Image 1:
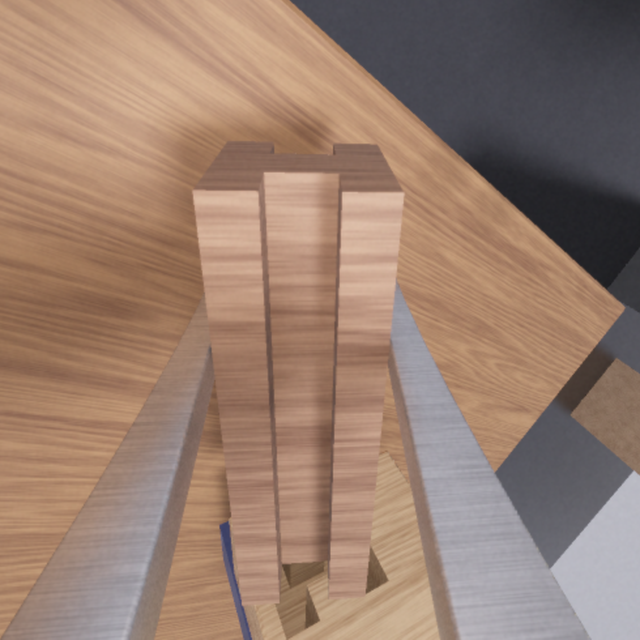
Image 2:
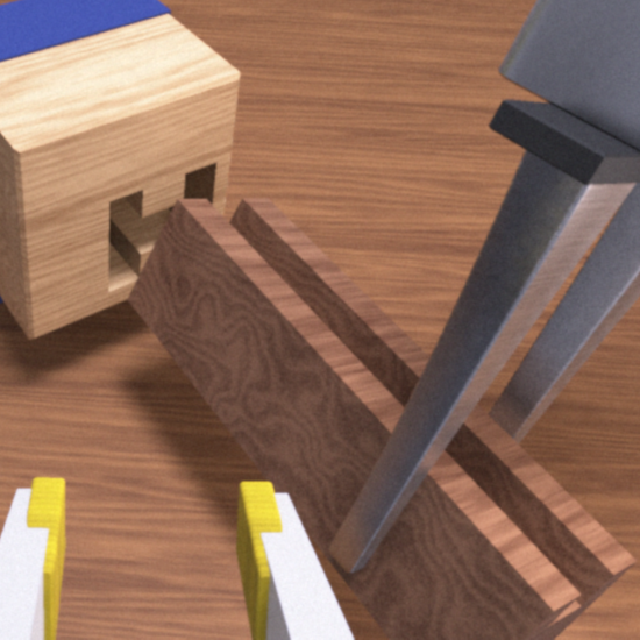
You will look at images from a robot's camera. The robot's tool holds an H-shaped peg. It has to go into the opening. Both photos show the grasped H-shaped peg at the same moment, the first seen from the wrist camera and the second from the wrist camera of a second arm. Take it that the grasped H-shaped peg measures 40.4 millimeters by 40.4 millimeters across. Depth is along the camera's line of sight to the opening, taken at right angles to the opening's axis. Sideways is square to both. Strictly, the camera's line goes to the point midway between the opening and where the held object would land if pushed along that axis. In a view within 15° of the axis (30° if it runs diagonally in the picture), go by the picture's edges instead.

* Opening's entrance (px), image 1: [317, 553]
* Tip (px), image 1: [305, 539]
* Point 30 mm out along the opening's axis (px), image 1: [320, 506]
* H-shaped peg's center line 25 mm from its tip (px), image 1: [304, 494]
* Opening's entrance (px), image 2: [161, 228]
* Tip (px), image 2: [198, 248]
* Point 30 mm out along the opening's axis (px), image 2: [212, 284]
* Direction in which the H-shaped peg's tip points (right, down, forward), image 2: [-0.50, -0.61, 0.62]
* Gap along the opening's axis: 13.8 mm
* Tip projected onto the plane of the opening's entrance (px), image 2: [175, 223]
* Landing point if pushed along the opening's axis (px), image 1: [304, 560]
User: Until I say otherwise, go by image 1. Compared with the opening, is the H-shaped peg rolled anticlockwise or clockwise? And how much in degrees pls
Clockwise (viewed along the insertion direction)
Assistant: Clockwise, 23 degrees
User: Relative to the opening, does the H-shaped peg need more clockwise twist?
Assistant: No.
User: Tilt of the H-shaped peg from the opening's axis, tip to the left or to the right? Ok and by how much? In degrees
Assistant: Right, 1 degree
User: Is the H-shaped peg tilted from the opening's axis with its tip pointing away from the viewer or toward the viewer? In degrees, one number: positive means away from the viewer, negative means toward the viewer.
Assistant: -2
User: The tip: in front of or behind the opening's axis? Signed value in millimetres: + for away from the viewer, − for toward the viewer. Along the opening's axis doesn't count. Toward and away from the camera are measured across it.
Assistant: -2.2
